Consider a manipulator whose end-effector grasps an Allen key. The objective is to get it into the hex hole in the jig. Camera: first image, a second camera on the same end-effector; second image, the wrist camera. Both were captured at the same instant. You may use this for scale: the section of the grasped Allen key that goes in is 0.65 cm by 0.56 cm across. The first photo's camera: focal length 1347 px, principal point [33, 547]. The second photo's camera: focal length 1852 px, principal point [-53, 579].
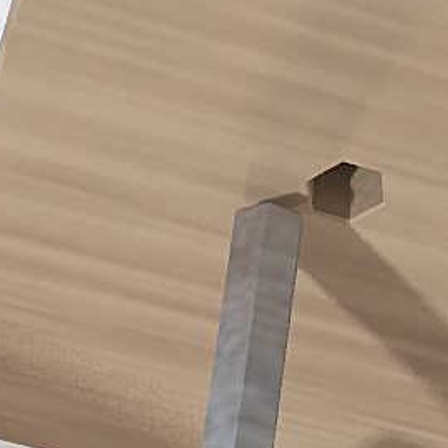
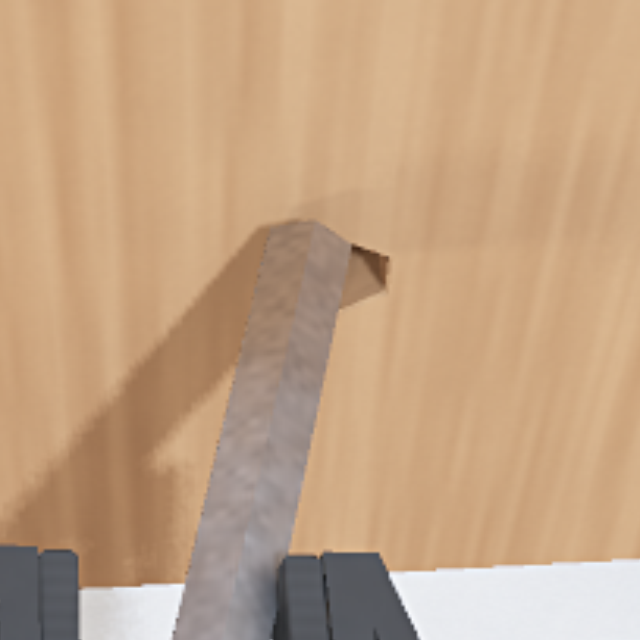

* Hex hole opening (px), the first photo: [346, 193]
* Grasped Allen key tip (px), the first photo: [269, 218]
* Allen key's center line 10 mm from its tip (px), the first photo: [254, 323]
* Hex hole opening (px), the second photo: [344, 279]
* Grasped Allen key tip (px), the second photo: [307, 247]
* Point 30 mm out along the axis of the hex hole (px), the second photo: [399, 630]
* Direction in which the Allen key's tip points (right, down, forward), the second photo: [0.26, -0.82, 0.51]
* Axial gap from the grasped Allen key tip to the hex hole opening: 2 mm
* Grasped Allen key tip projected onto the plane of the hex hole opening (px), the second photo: [304, 226]
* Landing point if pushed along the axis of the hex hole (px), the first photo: [270, 201]

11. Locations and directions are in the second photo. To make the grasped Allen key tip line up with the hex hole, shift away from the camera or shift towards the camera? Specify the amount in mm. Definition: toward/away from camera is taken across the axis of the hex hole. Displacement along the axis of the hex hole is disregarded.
6 mm away

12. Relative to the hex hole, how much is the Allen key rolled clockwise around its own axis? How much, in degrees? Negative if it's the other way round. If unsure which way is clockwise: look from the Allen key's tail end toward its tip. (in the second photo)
8

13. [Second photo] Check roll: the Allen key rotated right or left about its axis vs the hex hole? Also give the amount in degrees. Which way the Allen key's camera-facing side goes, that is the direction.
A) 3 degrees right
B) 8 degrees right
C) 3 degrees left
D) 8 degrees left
B

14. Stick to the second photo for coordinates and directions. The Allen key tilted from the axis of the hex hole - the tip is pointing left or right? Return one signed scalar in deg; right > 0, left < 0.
15

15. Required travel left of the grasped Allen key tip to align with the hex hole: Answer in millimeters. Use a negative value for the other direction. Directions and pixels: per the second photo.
-2

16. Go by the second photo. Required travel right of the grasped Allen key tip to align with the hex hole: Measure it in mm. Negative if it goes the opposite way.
2

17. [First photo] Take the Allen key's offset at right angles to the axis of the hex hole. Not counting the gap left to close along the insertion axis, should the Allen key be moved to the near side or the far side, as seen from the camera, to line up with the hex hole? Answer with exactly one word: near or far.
near

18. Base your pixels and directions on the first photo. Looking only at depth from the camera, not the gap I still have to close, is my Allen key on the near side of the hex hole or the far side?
It's on the far side.

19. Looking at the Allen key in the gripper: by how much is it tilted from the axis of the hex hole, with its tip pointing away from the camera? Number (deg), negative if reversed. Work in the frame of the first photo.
-14
